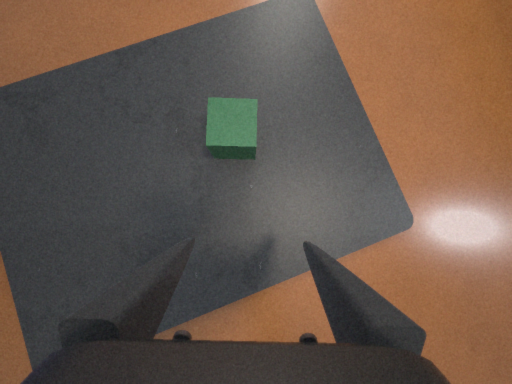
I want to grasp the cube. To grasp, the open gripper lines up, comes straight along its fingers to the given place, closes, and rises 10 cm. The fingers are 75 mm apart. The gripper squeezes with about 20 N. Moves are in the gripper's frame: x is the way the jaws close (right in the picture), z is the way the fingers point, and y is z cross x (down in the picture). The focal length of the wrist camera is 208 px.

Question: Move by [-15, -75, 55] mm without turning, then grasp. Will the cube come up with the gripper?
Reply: Yes
